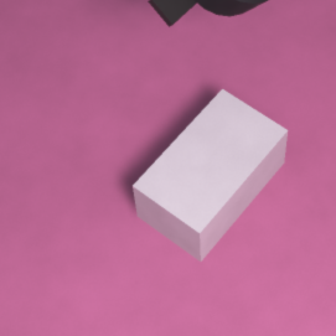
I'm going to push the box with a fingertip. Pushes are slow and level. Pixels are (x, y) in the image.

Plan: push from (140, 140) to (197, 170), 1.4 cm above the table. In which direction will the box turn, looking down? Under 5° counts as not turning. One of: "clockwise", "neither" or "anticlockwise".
neither
